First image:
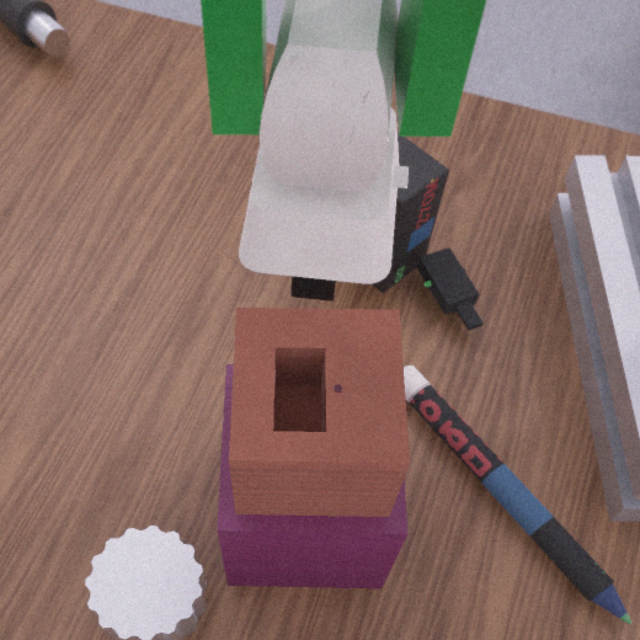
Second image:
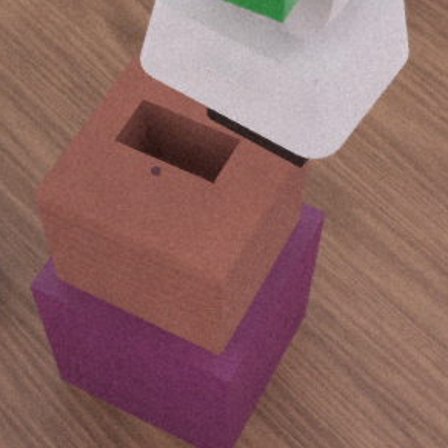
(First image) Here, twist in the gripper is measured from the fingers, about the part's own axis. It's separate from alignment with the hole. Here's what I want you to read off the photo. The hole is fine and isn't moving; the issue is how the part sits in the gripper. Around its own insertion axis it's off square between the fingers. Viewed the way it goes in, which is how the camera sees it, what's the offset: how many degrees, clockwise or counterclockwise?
7 degrees clockwise
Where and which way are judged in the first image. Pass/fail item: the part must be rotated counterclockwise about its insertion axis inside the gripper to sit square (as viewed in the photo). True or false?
True
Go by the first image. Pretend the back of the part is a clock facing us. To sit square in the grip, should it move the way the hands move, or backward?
It should move backward, 7°.
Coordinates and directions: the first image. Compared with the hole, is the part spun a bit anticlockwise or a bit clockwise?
clockwise
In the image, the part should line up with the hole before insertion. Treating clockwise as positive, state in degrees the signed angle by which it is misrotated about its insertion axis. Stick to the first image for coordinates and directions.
+7°
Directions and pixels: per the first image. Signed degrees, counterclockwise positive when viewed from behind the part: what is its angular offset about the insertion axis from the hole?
-7
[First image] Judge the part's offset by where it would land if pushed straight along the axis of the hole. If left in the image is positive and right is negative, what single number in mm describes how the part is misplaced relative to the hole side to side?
-1.8 mm
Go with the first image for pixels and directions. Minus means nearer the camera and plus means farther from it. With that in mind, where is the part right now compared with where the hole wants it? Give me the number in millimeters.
+20.4 mm
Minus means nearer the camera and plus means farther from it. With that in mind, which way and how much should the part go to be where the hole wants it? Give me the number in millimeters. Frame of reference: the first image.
-20.4 mm
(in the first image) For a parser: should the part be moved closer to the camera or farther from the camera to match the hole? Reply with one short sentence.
It should be moved closer to the camera.
